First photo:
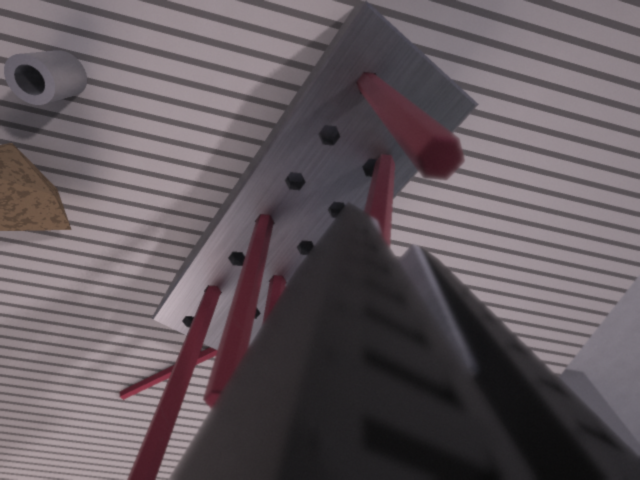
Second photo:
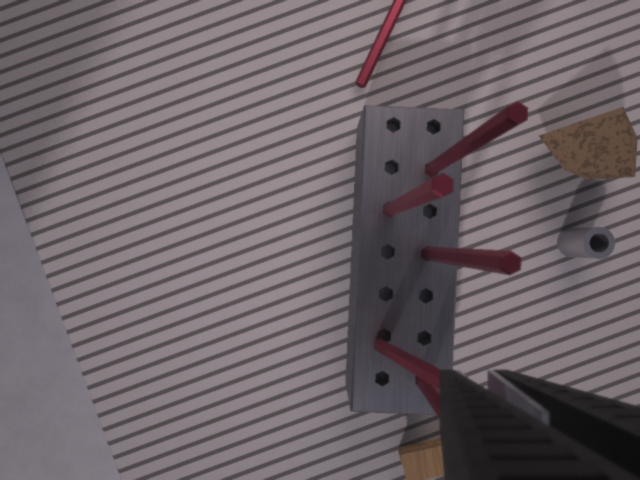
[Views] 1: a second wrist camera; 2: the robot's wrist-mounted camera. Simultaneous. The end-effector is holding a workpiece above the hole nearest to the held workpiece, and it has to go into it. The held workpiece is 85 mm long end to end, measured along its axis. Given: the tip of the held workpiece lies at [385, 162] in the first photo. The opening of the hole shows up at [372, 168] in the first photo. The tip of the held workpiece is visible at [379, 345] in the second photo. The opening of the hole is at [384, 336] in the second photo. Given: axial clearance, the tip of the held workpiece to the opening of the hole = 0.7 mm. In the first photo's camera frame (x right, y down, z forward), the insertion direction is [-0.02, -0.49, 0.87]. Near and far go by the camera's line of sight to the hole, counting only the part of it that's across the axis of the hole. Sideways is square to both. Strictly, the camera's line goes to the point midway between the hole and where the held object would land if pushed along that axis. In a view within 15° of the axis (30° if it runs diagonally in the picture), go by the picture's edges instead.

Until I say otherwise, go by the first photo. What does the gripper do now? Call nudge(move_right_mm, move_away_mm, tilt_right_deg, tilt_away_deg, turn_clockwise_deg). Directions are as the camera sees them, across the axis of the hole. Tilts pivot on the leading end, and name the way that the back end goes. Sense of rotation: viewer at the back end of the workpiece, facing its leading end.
nudge(-4.6, -0.1, 9, 8, 3)
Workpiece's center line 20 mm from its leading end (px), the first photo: [382, 180]
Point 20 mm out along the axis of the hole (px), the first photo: [381, 189]
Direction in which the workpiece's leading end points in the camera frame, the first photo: [0.19, -0.44, 0.88]
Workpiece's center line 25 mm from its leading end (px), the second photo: [401, 357]
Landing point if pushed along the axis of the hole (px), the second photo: [379, 344]
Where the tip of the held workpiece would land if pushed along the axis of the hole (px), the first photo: [385, 162]
